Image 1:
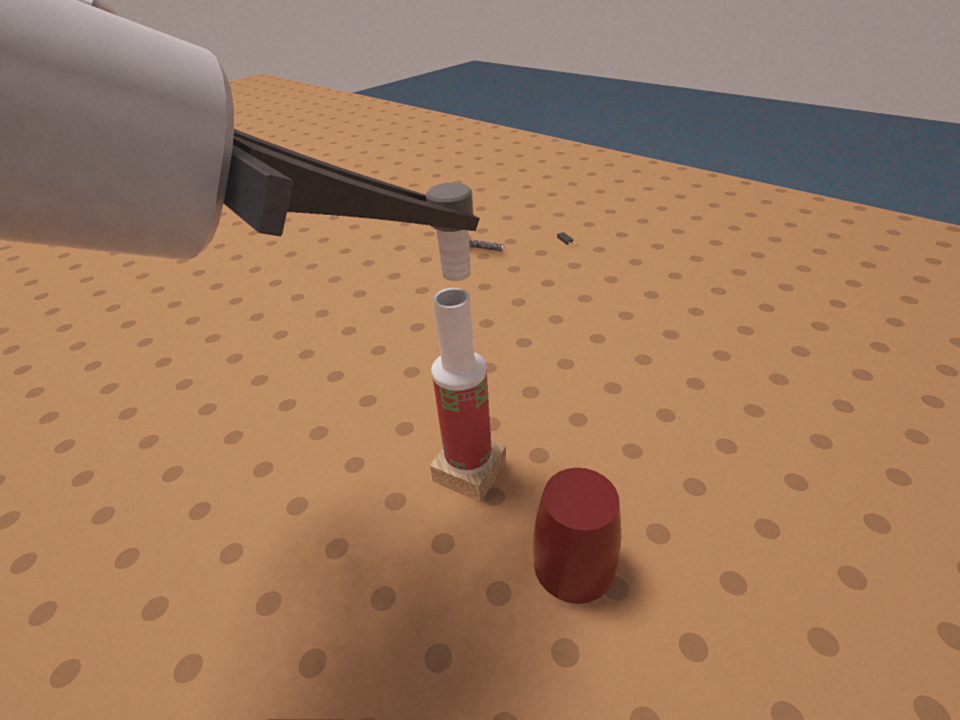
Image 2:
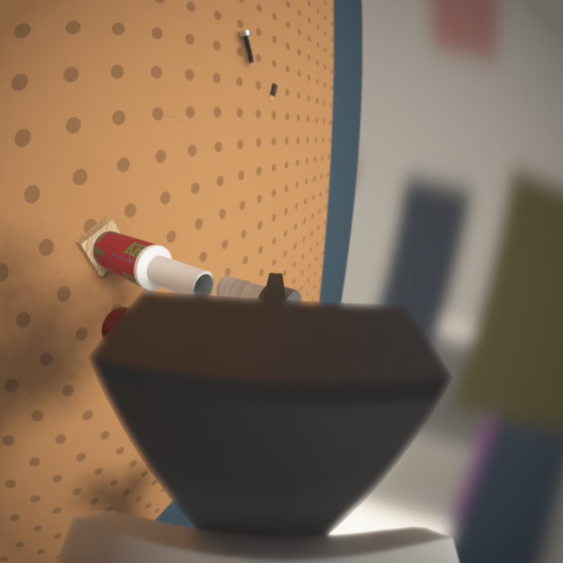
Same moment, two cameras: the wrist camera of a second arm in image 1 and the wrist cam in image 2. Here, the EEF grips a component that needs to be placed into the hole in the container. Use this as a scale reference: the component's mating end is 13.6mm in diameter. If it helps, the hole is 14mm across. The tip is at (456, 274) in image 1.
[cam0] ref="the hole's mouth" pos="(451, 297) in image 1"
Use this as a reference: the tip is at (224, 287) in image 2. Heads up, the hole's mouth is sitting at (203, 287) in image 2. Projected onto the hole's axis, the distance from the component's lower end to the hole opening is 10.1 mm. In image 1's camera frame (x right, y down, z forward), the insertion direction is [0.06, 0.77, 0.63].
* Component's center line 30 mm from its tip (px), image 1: (450, 211)
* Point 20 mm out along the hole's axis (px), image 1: (447, 258)
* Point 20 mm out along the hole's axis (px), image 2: (234, 298)
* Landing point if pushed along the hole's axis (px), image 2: (209, 282)
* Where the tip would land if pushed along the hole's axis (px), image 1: (458, 293)
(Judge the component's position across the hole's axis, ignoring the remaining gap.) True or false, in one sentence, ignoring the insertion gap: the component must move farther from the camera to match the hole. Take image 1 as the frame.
False, it must not move farther from the camera.
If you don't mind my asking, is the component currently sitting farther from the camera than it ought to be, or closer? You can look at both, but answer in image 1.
farther
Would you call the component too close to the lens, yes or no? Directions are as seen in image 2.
No
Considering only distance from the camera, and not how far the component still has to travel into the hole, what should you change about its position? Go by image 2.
Move it closer to the camera
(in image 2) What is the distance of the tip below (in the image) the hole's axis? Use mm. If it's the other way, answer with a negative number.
-3.4
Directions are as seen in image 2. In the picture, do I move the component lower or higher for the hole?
Move it lower in the picture.
